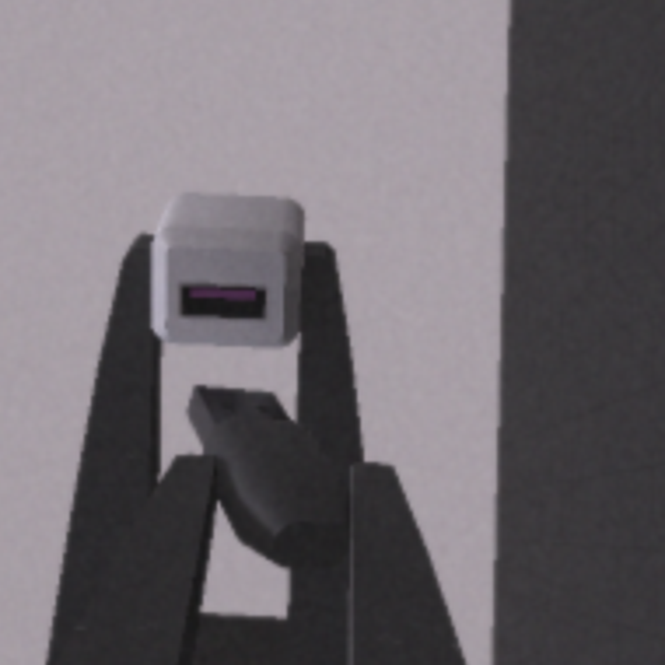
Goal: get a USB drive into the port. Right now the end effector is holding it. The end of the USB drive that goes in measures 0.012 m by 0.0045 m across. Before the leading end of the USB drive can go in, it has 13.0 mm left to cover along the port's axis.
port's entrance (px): [222, 301]
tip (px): [230, 402]
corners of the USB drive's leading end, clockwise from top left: [193, 383], [274, 391], [265, 420], [185, 413]
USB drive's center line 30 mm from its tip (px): [302, 530]
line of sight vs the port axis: 26°
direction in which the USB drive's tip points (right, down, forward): [-0.35, -0.26, 0.90]
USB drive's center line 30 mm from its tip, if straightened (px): [205, 535]
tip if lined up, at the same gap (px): [212, 343]
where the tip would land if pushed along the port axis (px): [238, 357]
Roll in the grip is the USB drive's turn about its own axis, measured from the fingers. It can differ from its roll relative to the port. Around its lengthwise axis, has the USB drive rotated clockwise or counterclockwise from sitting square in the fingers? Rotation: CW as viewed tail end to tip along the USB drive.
clockwise
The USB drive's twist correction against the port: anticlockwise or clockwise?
The twist correction is anticlockwise.
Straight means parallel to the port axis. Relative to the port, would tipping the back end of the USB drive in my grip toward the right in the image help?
No
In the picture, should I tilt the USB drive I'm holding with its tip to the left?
No
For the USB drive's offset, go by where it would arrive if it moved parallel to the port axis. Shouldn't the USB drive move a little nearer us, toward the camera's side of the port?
Yes
